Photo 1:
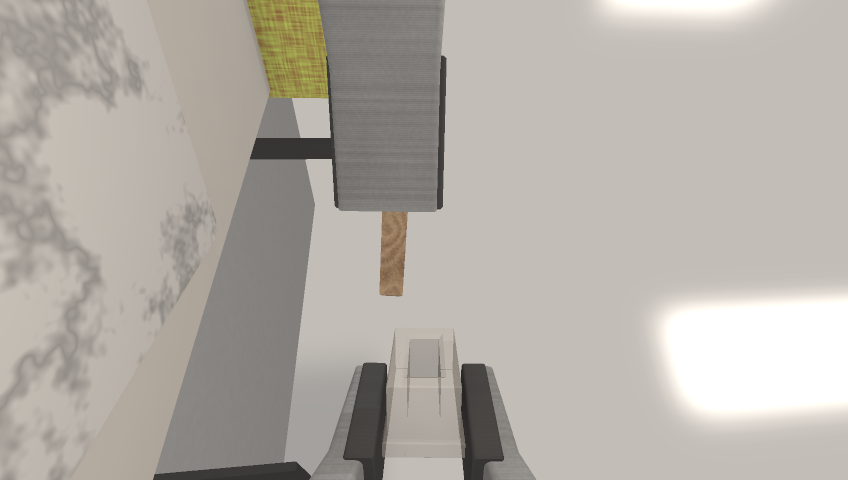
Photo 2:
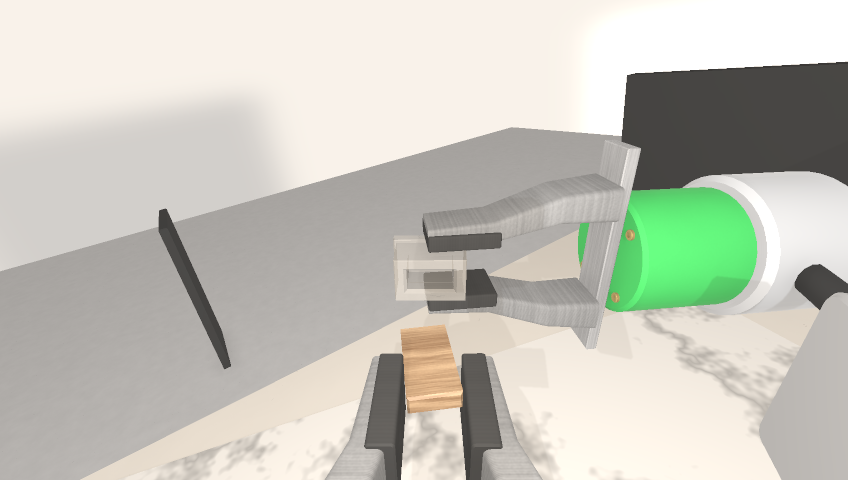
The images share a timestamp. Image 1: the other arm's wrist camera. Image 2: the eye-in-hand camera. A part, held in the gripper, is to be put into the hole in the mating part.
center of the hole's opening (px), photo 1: [424, 353]
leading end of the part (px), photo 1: [392, 281]
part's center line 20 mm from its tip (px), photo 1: [395, 221]
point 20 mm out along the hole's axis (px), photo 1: [424, 296]
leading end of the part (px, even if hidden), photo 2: [422, 332]
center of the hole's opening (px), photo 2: [430, 281]
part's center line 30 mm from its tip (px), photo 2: [432, 384]
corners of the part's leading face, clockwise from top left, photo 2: [402, 329], [442, 325], [442, 335], [403, 339]
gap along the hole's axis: 23.4 mm
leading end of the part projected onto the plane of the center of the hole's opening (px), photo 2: [423, 299]
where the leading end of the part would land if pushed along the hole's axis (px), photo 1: [393, 347]

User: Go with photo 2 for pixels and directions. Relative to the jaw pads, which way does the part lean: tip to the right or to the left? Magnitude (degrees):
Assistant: left, 7 degrees

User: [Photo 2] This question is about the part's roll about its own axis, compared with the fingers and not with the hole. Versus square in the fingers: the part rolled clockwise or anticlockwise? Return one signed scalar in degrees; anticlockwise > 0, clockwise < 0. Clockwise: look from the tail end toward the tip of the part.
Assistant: 2

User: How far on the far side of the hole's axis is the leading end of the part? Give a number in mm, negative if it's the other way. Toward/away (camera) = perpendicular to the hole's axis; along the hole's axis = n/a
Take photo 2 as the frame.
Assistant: 10.1

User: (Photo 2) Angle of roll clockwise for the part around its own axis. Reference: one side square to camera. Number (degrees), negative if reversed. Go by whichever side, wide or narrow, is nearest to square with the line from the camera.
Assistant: 5

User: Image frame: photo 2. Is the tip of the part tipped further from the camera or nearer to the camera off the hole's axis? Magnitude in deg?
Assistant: further, 4 degrees

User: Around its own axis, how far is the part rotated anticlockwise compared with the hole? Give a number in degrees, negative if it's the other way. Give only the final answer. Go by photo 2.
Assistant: 2

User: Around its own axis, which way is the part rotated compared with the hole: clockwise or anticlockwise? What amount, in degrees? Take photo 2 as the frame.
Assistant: anticlockwise, 2 degrees

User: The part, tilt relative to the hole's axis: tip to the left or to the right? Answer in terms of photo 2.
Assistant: left

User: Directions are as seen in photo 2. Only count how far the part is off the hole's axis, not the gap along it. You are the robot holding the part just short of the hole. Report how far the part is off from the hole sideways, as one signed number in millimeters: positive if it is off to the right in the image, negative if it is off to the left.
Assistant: -2.8 mm

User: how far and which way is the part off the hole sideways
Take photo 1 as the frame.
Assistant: 9.9 mm left

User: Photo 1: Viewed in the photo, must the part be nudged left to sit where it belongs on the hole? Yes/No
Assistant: No
